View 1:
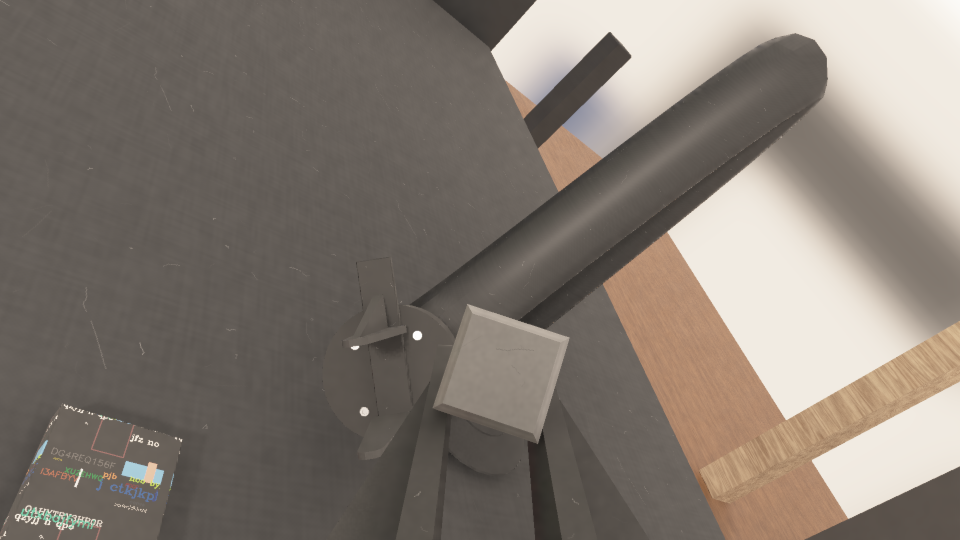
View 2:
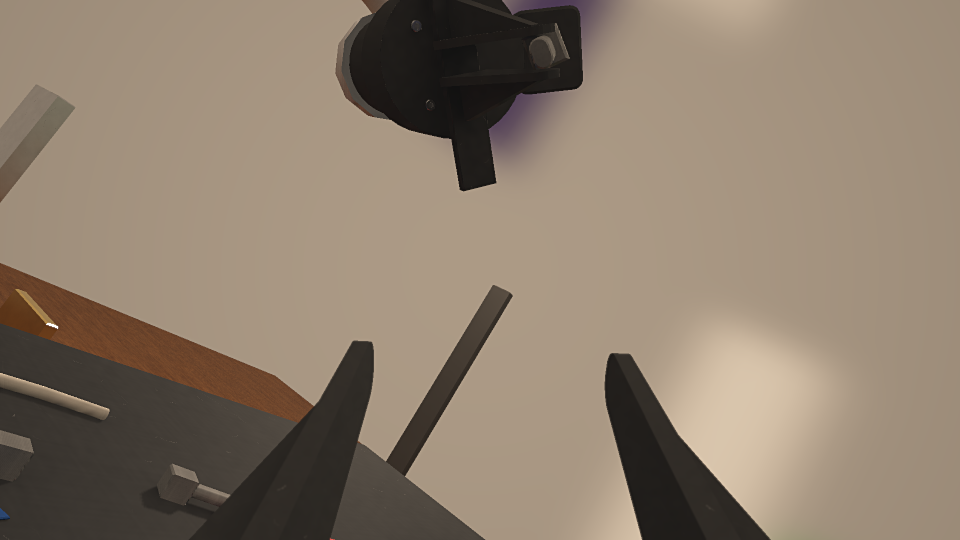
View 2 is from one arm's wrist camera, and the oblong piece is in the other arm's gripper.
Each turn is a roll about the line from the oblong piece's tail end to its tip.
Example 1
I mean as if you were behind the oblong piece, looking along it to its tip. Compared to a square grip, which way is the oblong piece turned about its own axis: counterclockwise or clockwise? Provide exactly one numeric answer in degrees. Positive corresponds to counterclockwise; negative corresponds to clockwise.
-16
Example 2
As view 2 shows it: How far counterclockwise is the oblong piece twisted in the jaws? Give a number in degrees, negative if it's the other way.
16
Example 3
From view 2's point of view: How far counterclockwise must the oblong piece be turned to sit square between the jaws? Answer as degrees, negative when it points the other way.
-16
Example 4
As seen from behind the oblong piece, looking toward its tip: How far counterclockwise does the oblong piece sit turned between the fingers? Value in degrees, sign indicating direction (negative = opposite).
-16
